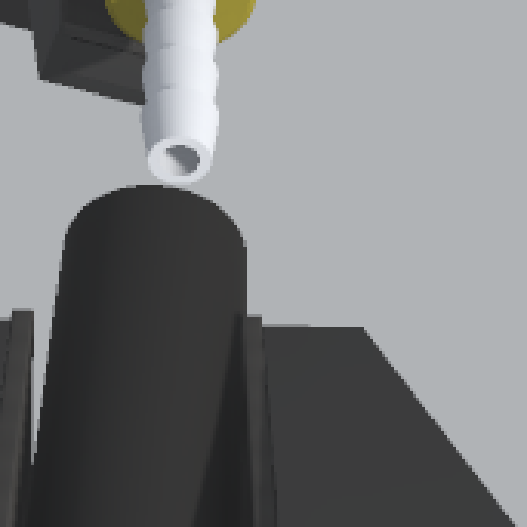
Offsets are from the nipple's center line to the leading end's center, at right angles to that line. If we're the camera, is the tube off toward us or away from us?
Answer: toward us
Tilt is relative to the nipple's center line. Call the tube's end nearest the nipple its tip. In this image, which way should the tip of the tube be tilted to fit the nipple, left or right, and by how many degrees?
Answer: Left, 3 degrees
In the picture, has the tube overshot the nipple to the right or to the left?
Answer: It has overshot to the left.
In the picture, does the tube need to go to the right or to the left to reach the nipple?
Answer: It needs to go to the right.
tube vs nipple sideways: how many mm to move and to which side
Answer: 1.5 mm, right
